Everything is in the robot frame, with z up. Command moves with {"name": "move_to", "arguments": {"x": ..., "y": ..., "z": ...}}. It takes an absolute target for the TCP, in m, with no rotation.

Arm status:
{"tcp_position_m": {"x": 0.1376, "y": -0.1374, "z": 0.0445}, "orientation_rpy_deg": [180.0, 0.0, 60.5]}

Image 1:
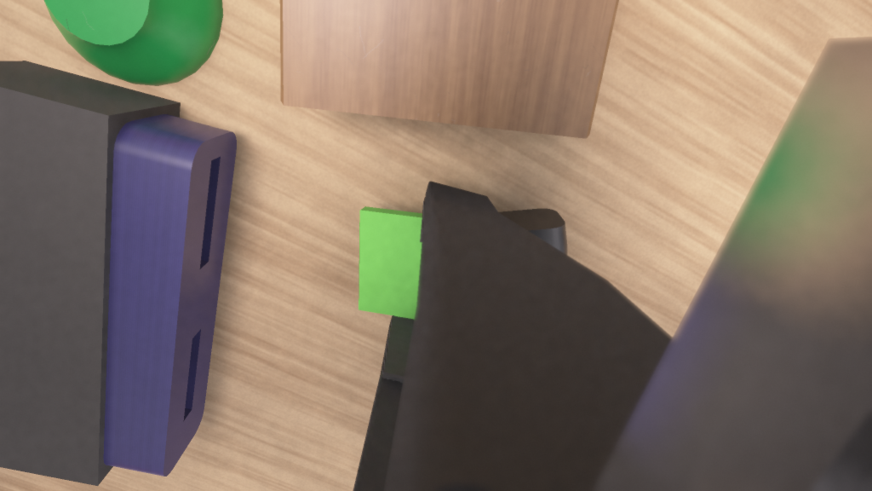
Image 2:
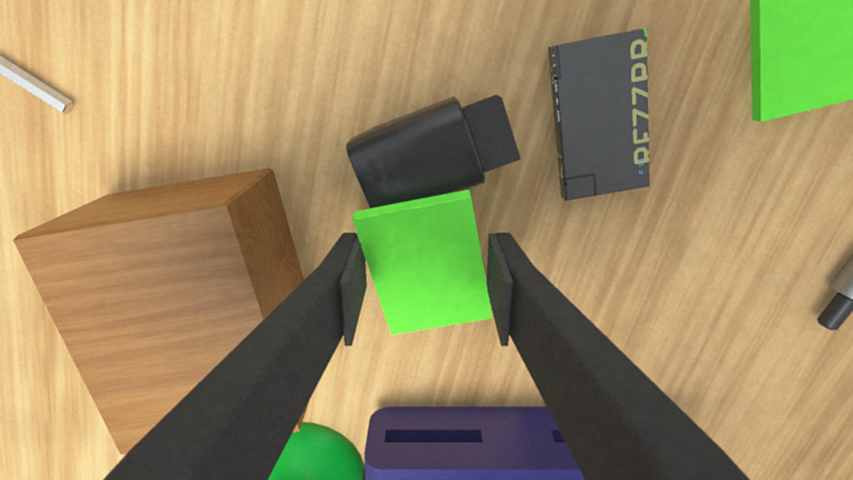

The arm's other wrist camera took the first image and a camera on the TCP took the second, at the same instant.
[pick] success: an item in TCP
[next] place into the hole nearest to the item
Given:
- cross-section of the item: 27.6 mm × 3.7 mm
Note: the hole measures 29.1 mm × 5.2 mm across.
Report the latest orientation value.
[180.0, 0.0, 60.5]
